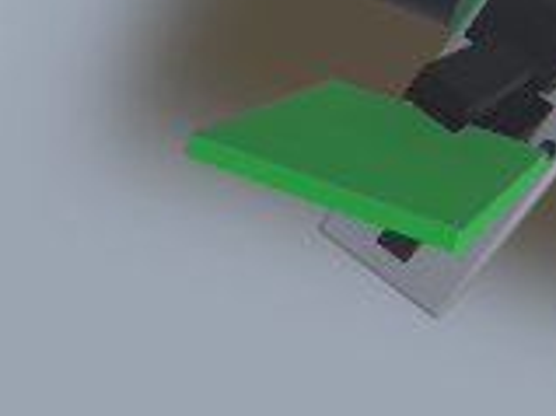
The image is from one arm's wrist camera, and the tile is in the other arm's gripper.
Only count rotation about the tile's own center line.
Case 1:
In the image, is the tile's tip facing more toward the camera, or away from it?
Toward
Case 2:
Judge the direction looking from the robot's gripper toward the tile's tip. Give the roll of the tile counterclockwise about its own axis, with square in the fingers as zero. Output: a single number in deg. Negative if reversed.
-18
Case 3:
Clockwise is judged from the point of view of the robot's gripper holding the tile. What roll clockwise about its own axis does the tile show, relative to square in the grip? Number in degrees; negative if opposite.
+18
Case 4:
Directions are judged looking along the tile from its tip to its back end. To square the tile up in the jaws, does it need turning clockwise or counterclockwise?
Clockwise
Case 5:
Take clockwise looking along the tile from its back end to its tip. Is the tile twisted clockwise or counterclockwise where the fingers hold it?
Clockwise
